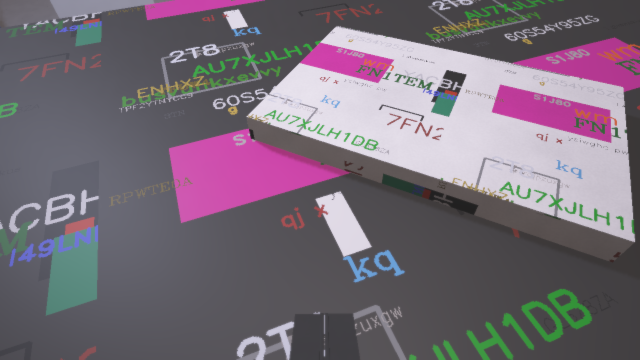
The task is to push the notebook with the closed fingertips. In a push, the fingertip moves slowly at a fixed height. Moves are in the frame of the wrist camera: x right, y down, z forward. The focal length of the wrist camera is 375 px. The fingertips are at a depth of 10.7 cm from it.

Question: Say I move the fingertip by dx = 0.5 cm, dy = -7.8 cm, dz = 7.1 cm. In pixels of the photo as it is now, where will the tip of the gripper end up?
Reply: (334, 112)

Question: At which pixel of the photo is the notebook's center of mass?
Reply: (438, 112)

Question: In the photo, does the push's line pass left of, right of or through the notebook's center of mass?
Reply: Left of it

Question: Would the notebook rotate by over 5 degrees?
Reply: Yes

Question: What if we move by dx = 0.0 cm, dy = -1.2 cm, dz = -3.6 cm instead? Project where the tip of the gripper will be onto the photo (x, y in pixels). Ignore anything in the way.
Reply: (326, 357)

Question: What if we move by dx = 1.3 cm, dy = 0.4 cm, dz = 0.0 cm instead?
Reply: (371, 354)
